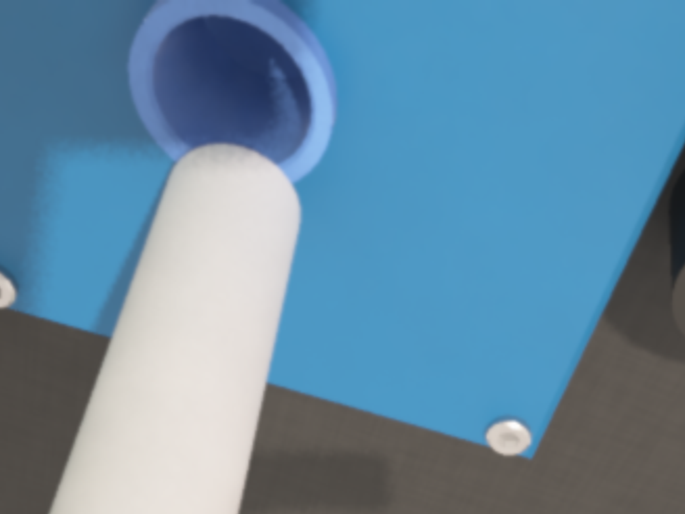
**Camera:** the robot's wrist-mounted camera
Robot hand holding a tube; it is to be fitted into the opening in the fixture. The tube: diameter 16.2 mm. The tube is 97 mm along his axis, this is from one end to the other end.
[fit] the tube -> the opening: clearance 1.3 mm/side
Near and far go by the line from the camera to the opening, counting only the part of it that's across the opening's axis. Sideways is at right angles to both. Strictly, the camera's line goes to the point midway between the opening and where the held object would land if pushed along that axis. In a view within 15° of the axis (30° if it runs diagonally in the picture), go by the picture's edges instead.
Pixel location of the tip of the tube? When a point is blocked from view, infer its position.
(234, 206)

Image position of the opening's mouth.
(231, 99)

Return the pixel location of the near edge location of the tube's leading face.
(256, 152)

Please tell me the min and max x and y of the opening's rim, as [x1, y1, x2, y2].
[151, 17, 310, 172]

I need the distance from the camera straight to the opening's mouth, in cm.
15.1 cm

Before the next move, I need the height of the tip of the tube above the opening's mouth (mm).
4 mm

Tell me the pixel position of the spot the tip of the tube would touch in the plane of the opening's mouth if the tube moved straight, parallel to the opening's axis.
(240, 188)

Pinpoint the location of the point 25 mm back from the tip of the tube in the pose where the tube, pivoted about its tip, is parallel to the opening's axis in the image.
(185, 334)

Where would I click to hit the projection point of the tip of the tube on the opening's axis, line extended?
(224, 116)

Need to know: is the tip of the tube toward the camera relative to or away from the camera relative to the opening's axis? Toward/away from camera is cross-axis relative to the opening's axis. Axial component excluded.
away

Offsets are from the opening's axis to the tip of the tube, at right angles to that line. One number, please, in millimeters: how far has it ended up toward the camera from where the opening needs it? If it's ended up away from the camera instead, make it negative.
-11 mm

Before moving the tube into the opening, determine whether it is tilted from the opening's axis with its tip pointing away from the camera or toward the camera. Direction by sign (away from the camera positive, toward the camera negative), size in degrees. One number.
+3

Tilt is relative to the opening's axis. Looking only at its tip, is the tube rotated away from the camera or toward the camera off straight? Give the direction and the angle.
Away from the camera, 3°

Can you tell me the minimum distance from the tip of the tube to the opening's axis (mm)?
12 mm
